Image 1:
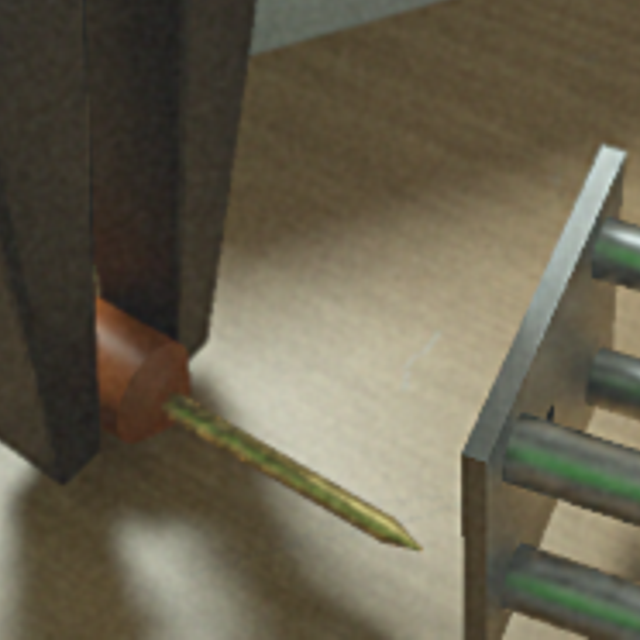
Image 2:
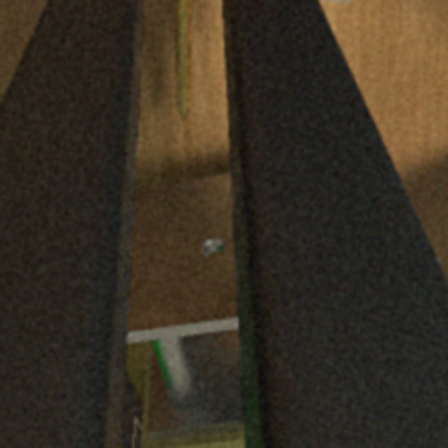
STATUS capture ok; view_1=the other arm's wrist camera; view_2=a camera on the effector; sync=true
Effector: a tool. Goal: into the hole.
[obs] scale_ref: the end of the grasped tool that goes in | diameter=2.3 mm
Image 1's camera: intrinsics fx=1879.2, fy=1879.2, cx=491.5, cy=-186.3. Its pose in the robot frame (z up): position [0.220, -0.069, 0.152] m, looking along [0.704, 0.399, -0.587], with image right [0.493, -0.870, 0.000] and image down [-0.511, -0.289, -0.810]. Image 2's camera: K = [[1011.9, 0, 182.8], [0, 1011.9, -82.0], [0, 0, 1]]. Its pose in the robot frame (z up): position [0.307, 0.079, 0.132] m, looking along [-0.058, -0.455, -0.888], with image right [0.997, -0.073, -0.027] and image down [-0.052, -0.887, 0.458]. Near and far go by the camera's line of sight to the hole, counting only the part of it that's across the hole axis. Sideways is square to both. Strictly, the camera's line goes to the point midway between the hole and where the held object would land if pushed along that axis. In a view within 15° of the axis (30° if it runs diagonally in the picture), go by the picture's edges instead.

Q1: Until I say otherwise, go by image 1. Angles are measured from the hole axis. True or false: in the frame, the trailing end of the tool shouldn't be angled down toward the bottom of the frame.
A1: False
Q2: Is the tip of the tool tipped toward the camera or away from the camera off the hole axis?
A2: toward
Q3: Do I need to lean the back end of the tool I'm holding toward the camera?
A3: Yes.
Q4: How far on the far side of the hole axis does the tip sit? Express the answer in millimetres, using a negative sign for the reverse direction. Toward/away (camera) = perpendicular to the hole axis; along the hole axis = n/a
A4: 14.1
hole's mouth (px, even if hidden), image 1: [525, 413]
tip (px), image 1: [421, 549]
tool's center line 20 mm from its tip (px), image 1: [238, 443]
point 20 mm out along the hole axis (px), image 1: [294, 338]
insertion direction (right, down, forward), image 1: [0.93, 0.21, -0.29]
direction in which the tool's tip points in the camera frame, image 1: [0.83, 0.29, -0.47]
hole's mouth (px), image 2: [212, 248]
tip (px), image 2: [183, 121]
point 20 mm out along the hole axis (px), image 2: [181, 137]
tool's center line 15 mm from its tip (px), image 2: [183, 37]
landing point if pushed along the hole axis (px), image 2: [194, 161]
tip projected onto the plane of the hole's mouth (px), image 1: [511, 581]
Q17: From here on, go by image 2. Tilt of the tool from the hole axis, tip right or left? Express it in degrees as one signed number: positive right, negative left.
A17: -13
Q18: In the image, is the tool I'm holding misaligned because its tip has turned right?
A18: No
